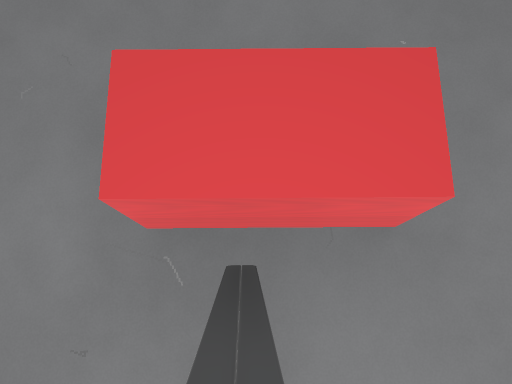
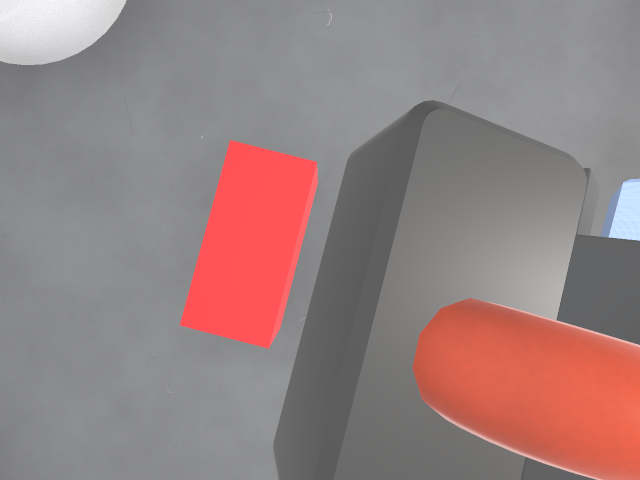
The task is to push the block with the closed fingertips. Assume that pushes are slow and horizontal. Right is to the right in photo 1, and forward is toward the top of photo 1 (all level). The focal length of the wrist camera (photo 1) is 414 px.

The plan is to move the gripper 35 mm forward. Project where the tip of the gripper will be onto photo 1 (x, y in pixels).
(242, 175)

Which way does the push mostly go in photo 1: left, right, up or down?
up

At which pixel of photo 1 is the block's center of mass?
(272, 149)

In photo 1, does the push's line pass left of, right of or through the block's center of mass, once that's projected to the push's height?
Left of it

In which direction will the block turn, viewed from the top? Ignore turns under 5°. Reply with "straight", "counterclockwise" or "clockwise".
clockwise
